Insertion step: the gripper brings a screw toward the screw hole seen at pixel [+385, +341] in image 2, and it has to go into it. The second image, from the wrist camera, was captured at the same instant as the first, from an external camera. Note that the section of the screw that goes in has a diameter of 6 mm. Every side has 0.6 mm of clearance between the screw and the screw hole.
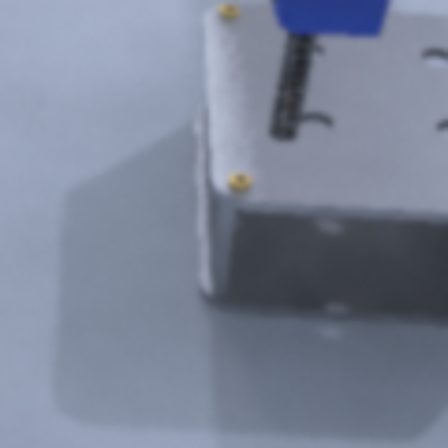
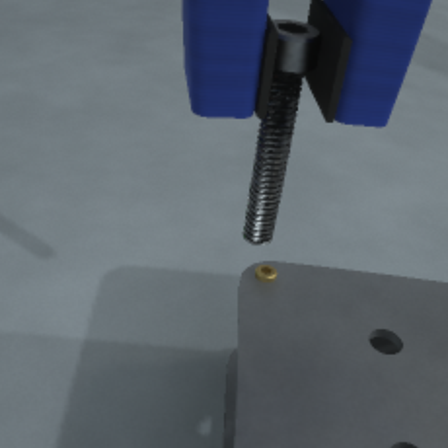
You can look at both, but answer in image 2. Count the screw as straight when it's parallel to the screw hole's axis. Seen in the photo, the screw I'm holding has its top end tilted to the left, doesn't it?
No
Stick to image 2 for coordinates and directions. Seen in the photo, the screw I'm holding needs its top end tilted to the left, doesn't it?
Yes
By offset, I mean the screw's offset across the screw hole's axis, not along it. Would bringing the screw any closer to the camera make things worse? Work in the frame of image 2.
No
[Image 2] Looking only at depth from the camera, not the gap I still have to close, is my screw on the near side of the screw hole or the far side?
It's on the far side.
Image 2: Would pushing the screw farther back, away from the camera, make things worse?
Yes
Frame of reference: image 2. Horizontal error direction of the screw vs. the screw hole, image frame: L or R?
L
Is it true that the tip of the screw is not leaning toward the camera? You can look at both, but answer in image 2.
Yes
